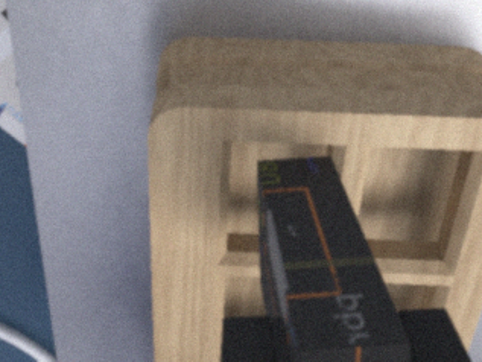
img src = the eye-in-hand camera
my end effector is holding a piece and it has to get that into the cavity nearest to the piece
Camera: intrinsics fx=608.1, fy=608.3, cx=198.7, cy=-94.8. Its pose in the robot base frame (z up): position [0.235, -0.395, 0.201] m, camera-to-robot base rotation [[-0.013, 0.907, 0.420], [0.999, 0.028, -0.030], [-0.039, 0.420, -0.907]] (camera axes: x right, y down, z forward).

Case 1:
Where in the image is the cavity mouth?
(277, 209)
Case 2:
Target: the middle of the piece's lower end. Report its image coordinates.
(294, 219)
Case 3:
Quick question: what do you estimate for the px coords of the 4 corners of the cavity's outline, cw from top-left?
(231, 148), (335, 152), (319, 264), (226, 259)
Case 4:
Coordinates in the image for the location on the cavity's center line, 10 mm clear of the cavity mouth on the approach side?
(281, 253)
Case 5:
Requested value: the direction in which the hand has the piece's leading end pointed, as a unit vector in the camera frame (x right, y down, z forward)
[-0.04, -0.20, 0.98]
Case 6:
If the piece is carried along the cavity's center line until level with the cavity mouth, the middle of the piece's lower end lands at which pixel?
(292, 198)
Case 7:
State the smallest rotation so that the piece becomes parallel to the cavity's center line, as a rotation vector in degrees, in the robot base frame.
[4, 14, 0]
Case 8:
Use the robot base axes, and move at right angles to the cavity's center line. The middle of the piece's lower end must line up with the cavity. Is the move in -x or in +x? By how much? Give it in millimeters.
+x, 3.5 mm
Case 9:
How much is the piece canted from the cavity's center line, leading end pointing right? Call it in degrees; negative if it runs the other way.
-6
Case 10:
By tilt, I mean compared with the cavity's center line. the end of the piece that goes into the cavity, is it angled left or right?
left
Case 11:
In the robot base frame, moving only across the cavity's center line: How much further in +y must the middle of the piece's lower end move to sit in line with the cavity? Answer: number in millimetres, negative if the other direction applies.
-2.8
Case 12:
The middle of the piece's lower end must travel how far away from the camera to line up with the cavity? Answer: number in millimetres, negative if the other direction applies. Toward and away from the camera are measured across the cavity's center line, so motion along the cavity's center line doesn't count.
3.0
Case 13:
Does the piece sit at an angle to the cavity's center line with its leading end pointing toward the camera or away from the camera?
Away
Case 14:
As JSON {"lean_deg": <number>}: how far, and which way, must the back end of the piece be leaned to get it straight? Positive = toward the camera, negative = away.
{"lean_deg": -13}
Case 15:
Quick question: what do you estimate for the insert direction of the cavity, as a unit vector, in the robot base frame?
[0.00, 0.00, -1.00]
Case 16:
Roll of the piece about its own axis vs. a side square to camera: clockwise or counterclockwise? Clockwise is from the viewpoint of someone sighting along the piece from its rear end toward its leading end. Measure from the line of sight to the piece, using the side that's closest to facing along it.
Clockwise
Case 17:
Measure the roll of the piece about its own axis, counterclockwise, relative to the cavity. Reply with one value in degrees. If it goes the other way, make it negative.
3
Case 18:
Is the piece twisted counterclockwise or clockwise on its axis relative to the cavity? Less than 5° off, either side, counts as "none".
none
